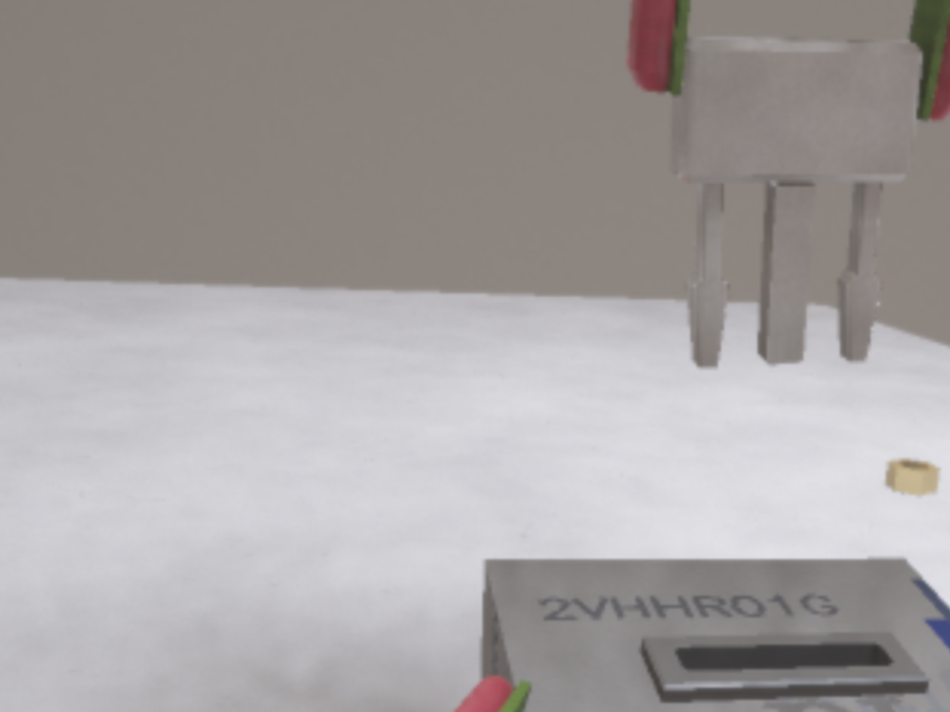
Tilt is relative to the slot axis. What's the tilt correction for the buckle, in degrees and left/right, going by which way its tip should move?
5° left

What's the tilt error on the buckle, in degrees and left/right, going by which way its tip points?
5° right

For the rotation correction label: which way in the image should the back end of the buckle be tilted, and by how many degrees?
Right, 5°

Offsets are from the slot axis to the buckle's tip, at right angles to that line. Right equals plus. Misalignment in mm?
-6.0 mm

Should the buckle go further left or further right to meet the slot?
right

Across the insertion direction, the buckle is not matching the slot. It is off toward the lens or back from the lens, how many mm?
Back from the lens, 27.5 mm.

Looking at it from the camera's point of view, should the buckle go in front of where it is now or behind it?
front
